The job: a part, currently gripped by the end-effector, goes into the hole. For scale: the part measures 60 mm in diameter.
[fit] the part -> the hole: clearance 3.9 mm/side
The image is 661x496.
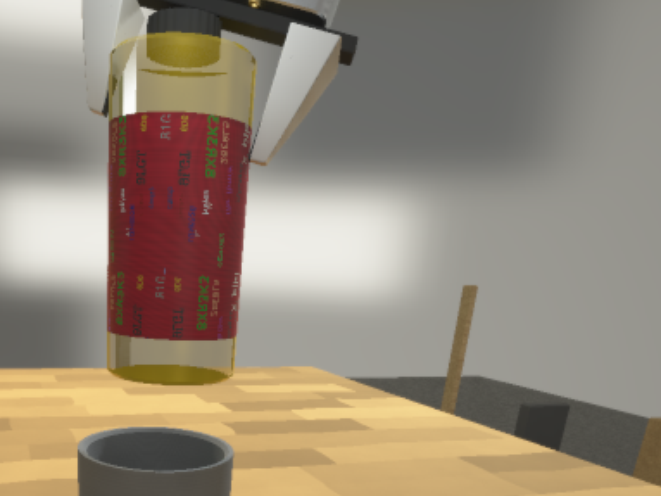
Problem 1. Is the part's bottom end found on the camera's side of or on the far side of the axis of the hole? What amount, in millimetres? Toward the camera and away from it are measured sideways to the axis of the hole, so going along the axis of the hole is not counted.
Unclear from this view: somewhere between 6.0 mm to the camera's side and 6.0 mm to the far side. A closer look or another angle would help.
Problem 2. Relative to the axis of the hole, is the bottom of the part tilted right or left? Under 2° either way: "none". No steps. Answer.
none
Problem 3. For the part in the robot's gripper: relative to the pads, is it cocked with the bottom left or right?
right
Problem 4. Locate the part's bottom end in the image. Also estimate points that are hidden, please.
(170, 374)
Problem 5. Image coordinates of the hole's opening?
(156, 446)
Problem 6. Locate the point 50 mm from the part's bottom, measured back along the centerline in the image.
(174, 263)
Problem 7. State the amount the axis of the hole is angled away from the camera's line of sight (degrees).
73°
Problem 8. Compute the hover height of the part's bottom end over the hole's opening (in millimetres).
36.1 mm
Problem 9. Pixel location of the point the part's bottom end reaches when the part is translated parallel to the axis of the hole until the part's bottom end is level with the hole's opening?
(167, 446)
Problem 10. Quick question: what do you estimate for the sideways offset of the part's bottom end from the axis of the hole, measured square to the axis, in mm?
5.4 mm
